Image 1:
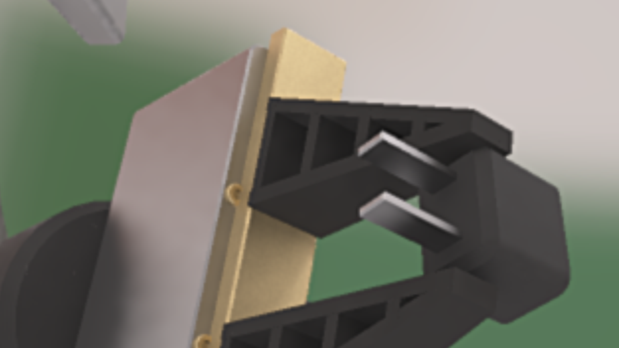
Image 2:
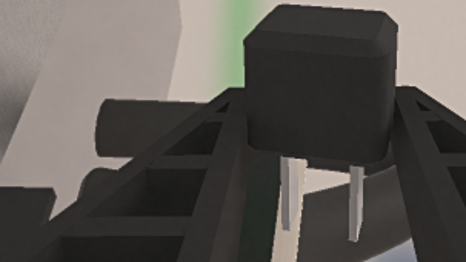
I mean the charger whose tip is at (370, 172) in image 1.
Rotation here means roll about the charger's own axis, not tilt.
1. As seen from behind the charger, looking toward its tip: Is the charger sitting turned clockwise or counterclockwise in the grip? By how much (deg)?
Clockwise, 14.0°
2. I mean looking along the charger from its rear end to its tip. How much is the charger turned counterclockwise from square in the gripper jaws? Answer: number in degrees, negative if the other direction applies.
-14.0
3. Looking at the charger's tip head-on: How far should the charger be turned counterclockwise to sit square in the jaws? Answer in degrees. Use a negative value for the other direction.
-14.0
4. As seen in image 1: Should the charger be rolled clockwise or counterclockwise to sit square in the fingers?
Clockwise
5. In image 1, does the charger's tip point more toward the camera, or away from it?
Toward
